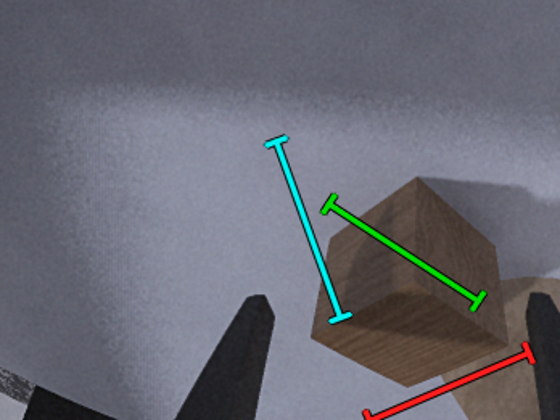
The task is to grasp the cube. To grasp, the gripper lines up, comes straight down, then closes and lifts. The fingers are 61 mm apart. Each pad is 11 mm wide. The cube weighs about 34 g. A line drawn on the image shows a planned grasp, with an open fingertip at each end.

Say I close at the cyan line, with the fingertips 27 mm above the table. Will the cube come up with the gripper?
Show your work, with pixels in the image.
Open fingertips: [276, 141] and [340, 317]
Way in: a finger hits the cube at [352, 353].
Answer: No
